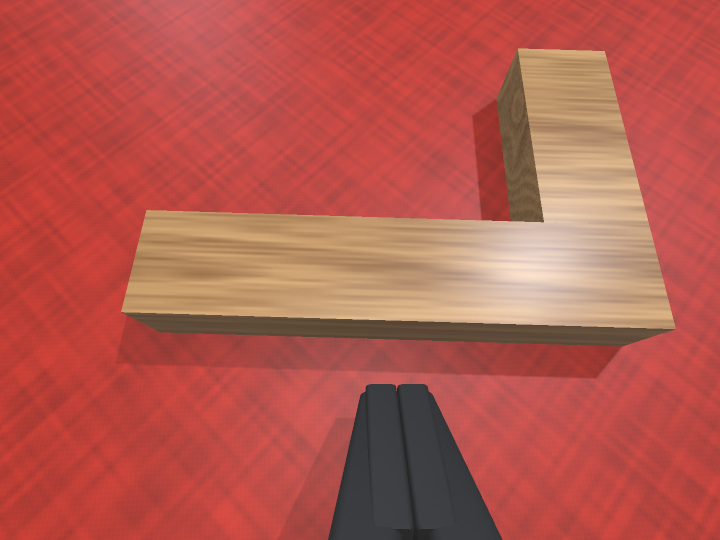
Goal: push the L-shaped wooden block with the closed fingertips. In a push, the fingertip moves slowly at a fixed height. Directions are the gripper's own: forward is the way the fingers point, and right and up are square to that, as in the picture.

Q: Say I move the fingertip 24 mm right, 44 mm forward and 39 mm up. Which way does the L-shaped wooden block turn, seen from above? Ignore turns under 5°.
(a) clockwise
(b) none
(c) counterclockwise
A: b
